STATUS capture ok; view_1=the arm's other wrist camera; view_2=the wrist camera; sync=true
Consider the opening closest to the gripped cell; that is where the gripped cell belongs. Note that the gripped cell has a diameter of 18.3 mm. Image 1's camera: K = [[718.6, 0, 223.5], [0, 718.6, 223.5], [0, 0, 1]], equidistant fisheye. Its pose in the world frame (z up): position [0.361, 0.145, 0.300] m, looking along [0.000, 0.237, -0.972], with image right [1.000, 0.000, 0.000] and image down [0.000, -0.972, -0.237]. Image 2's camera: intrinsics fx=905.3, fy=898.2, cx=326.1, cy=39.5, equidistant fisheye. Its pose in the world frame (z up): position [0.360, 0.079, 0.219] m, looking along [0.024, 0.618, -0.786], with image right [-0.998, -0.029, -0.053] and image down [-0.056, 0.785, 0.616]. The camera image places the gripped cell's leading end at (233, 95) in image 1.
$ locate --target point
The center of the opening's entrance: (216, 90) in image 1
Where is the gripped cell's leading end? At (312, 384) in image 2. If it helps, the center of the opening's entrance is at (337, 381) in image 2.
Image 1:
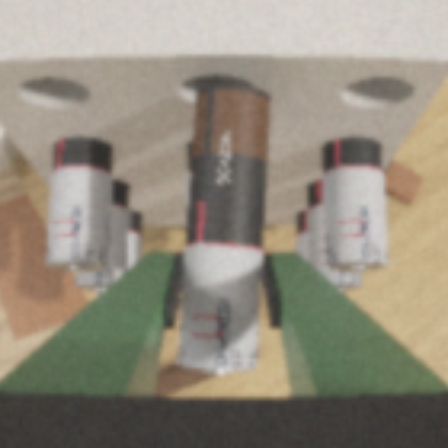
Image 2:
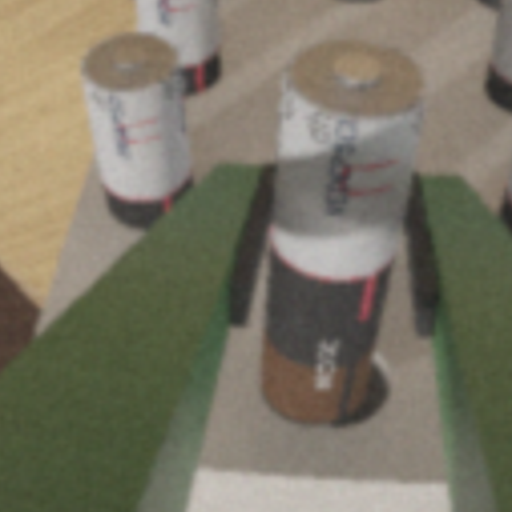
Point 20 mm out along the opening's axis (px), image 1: (215, 167)
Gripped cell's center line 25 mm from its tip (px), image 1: (227, 196)
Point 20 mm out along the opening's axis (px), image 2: (342, 318)
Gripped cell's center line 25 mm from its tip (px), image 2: (326, 290)
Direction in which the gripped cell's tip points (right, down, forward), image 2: [-0.10, 0.84, 0.53]
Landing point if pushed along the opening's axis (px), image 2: (312, 390)
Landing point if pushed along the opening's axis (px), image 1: (233, 86)
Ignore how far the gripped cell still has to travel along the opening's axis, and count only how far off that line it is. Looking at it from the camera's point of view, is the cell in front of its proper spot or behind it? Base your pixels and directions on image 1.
front
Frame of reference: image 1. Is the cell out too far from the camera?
No
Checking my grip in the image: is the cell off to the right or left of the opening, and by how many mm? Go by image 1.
Right, 4.3 mm
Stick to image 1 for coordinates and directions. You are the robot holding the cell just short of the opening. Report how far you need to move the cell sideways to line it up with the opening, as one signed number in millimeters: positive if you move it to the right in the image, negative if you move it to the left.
-4.3 mm
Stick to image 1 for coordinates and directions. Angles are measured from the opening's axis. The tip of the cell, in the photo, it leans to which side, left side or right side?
right
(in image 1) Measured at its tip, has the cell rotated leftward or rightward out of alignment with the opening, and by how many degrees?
Rightward, 3.5°
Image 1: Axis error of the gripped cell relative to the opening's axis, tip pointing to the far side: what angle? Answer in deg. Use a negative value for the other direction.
-6.3
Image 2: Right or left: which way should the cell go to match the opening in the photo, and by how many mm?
Right, 4.3 mm
